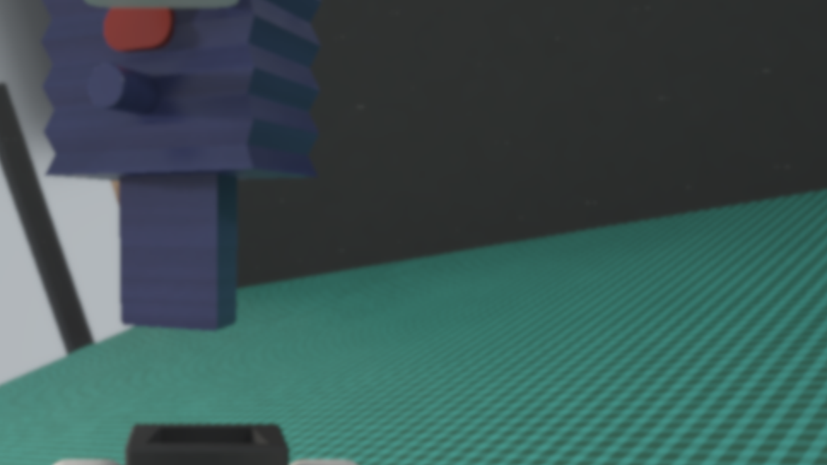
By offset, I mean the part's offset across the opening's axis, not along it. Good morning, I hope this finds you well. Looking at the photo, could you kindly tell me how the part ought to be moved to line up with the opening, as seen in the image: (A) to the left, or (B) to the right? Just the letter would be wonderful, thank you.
B
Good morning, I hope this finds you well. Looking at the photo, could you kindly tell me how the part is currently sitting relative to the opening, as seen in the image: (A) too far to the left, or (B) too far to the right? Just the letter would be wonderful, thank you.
A
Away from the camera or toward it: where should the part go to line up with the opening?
Toward it
